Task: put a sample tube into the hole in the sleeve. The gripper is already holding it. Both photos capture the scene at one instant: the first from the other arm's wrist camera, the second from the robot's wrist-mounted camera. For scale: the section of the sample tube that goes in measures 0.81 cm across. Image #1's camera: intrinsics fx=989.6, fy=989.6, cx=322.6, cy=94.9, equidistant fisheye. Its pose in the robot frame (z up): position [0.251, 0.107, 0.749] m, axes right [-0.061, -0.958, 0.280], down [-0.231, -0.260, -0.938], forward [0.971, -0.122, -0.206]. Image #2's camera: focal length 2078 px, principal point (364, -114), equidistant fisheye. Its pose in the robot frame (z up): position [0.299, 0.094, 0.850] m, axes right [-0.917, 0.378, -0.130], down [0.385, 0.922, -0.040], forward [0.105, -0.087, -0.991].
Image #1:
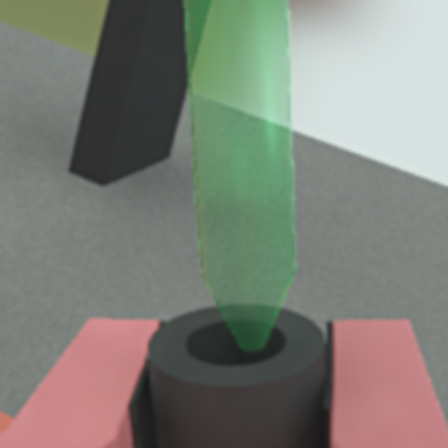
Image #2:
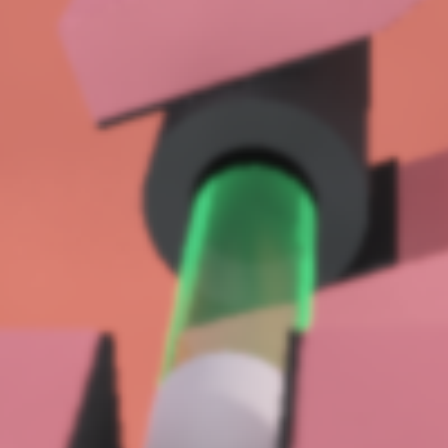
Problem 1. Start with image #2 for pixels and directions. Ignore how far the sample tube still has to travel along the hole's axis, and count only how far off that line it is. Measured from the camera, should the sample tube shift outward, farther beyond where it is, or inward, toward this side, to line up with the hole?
Outward
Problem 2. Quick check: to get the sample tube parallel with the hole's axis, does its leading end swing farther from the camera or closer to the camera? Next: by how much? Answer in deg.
0 degrees
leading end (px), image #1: (252, 345)
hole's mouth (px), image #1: (235, 341)
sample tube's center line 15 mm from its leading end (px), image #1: (244, 182)
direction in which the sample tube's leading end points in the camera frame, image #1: [0.02, 0.97, 0.24]
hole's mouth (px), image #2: (254, 206)
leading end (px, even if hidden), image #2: (260, 182)
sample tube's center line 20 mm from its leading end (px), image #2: (243, 307)
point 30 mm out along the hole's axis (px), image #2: (221, 411)
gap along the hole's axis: 0.2 mm
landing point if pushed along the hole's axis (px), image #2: (260, 182)
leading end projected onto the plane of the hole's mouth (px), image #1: (252, 347)
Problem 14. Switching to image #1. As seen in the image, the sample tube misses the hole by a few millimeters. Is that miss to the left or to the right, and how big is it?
To the right, 1.4 mm
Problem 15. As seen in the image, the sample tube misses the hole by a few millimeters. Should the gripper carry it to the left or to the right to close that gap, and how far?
To the left, 1.4 mm
